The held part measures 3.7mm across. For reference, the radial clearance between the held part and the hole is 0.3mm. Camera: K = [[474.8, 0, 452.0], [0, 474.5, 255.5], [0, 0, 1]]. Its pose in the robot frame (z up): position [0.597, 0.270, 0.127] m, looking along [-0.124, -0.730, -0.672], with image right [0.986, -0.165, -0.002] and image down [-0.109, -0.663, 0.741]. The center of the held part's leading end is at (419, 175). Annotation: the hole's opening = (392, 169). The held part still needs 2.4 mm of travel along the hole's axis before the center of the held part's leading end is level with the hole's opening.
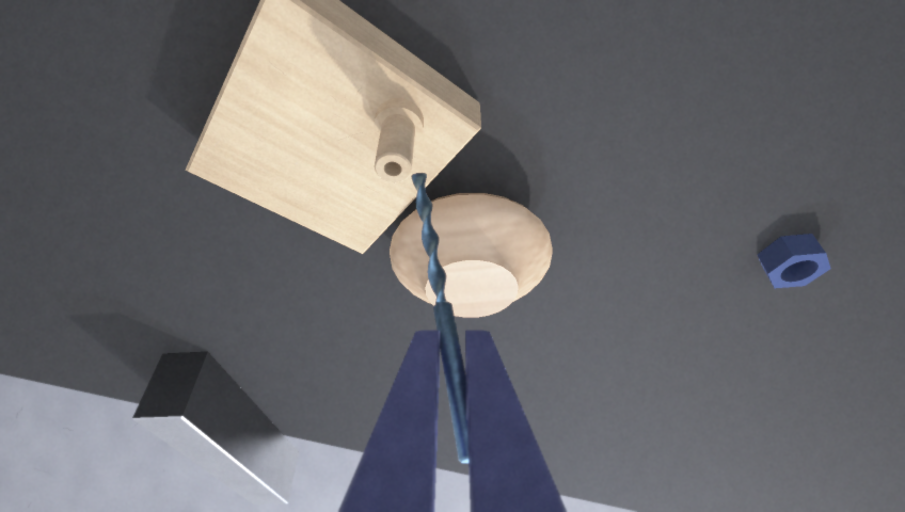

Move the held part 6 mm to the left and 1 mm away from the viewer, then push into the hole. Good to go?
No. Tilt the held part's tail end 11° to the left and 6° toward the viewer, pivoting on its leading end. Then make that move, and slide it straight in.
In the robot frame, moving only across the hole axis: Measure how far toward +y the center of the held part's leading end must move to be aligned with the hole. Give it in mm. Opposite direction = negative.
1
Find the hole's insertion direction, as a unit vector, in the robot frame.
[0.00, 0.00, -1.00]
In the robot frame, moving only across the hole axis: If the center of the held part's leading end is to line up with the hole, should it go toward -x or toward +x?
-x
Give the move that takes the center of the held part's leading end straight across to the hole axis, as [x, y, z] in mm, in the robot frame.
[-6.2, 1.0, 0.0]
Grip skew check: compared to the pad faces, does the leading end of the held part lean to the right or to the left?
left
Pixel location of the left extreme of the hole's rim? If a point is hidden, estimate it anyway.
(383, 167)
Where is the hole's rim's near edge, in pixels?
(393, 161)
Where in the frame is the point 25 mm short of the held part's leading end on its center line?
(434, 263)
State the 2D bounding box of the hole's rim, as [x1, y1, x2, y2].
[383, 161, 401, 176]
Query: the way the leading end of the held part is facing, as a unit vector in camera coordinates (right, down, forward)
[-0.17, -0.81, 0.56]
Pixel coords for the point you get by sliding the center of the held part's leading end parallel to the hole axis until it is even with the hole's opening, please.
(419, 168)
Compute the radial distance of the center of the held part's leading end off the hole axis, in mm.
6
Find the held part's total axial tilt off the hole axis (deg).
13
